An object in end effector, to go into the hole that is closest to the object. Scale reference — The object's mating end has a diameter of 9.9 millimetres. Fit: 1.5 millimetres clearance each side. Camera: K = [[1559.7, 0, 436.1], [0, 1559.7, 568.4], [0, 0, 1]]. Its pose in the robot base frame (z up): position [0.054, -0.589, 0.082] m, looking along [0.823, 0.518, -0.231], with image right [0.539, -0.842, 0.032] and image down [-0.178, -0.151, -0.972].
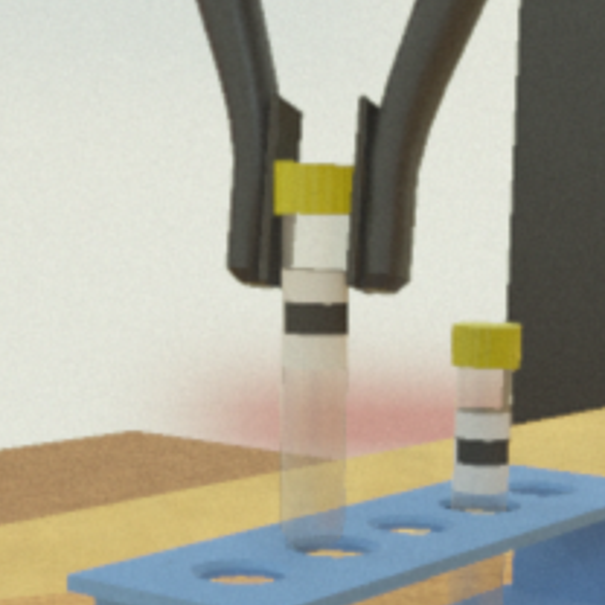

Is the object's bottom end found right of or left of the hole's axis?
left
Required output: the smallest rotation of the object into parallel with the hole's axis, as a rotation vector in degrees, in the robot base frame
[0, 0, 0]
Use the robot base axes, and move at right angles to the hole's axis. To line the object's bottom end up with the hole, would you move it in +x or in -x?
+x
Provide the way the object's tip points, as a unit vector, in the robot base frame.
[0.00, 0.00, -1.00]
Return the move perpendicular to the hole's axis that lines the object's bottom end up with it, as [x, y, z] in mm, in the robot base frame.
[6.0, 0.3, 0.0]
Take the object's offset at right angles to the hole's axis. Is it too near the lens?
Yes
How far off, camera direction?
5.0 mm too close to the camera.
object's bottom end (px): (311,551)
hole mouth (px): (333,545)
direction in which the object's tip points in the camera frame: [-0.03, 0.97, 0.23]
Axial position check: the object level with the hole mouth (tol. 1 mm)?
yes
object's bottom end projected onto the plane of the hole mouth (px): (311,552)
